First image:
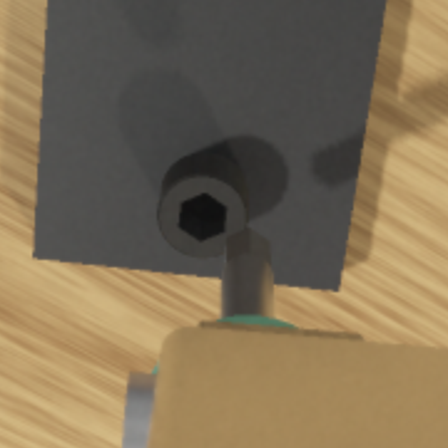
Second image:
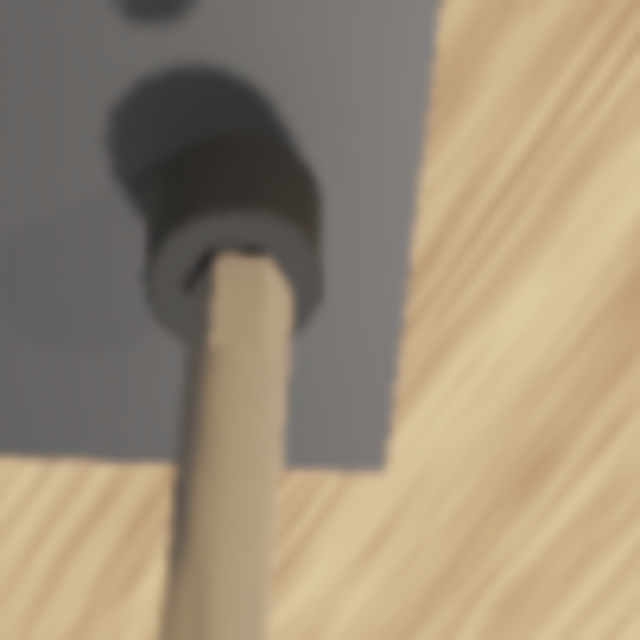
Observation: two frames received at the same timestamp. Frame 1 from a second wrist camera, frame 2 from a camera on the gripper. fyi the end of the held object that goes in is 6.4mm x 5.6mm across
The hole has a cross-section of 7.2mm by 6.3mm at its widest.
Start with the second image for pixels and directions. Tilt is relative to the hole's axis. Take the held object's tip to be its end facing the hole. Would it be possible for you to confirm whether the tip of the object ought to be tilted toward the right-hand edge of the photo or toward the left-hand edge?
It ought to be tilted toward the left-hand edge.
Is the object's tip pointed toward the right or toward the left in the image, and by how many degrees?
Toward the right, 2°
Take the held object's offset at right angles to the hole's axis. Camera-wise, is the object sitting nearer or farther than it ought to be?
nearer
